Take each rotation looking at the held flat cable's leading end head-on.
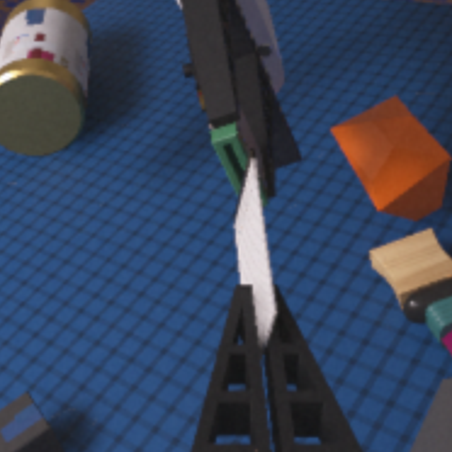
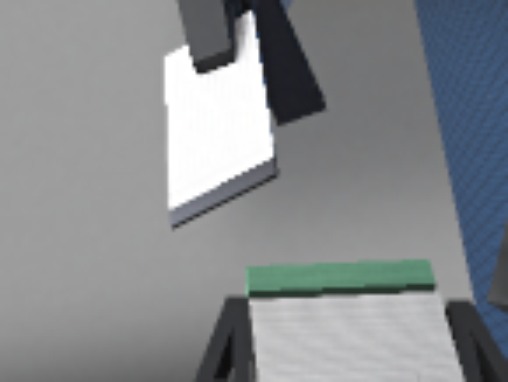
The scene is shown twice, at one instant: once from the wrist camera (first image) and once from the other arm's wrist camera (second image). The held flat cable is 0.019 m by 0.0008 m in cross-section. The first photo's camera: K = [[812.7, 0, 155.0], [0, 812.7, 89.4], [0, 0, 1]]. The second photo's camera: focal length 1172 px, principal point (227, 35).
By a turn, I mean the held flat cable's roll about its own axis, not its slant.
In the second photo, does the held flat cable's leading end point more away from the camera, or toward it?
toward
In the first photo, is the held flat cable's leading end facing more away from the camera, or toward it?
away
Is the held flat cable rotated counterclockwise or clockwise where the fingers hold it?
counterclockwise
